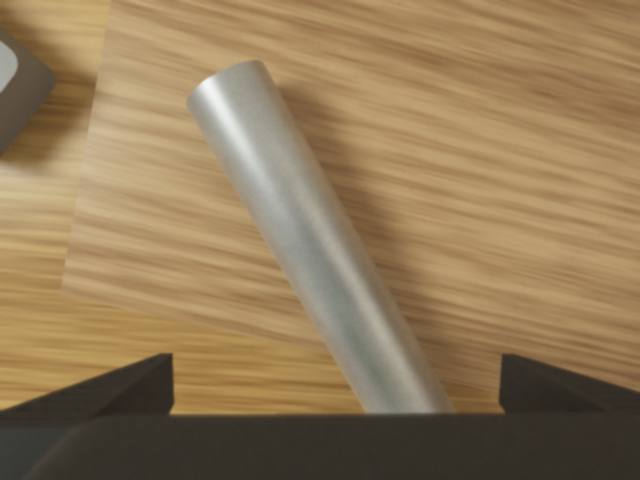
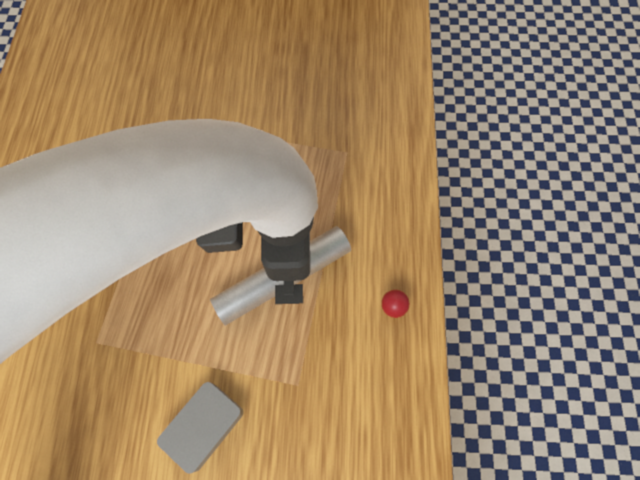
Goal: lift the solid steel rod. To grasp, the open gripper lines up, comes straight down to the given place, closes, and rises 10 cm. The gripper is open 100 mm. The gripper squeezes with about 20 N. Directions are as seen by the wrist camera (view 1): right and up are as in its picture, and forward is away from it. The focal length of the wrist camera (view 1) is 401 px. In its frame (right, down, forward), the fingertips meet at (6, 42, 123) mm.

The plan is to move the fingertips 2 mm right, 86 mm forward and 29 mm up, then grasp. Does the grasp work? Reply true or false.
false
